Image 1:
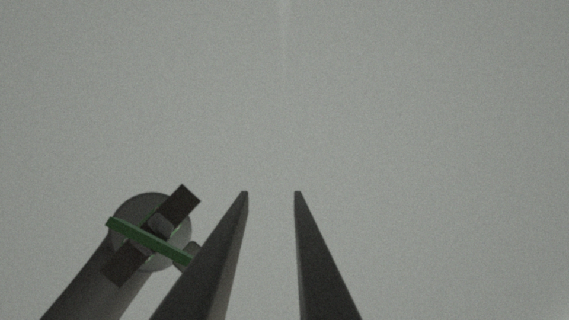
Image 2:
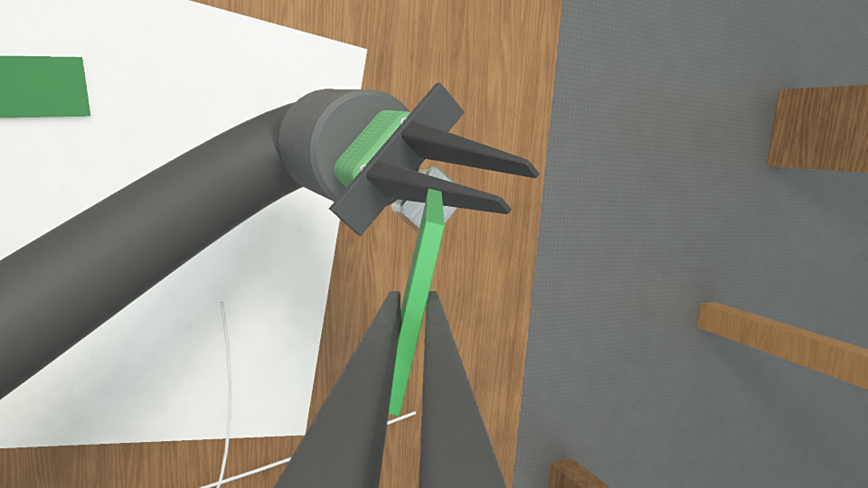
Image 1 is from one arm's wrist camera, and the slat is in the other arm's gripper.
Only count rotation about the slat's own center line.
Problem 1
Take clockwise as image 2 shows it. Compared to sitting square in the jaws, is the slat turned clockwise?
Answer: Yes

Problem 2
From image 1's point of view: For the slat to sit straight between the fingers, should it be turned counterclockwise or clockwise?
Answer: Clockwise
